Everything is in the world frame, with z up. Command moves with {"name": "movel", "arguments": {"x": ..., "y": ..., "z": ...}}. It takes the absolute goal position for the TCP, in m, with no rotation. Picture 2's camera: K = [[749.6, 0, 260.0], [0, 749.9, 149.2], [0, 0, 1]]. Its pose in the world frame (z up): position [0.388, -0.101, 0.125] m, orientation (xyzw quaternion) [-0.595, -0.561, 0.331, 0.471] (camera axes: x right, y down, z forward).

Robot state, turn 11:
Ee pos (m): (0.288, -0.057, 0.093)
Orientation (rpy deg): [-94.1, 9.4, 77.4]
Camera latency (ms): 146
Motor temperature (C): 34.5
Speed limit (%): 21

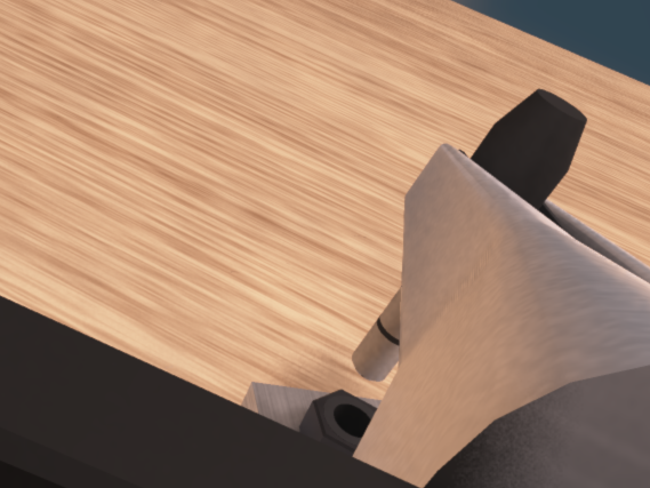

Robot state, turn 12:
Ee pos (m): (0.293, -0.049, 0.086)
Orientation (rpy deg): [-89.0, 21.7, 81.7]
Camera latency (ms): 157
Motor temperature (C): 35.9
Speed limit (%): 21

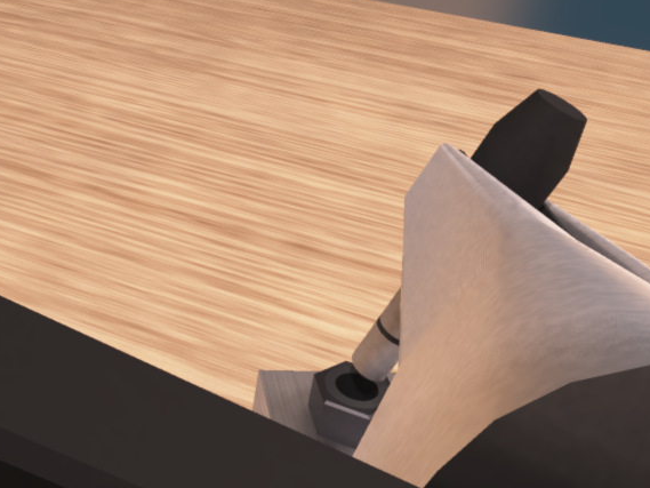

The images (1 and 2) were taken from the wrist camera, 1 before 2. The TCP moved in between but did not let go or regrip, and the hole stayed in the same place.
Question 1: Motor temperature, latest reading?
35.9 C
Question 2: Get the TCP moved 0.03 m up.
{"name": "movel", "arguments": {"x": 0.293, "y": -0.049, "z": 0.116}}
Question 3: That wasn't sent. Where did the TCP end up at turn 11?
(0.288, -0.057, 0.093)
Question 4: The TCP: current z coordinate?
0.086 m
